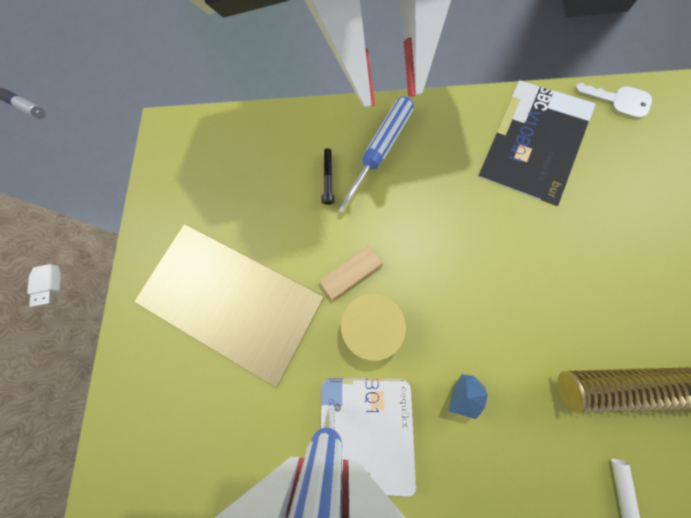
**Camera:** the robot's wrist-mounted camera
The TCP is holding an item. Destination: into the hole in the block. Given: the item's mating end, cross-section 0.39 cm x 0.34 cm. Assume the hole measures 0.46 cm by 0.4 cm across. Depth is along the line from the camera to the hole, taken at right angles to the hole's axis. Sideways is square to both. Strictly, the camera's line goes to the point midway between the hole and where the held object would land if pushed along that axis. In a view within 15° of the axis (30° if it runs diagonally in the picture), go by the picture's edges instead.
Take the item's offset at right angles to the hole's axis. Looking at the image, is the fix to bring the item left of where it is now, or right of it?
The fix is to bring it right.
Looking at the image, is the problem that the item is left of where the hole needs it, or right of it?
It's left of it.
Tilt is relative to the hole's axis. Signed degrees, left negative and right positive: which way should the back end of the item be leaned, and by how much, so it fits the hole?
-5°
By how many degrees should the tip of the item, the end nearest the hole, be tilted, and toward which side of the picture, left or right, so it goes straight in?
5° to the right
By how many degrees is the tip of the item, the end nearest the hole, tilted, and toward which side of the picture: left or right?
5° to the left
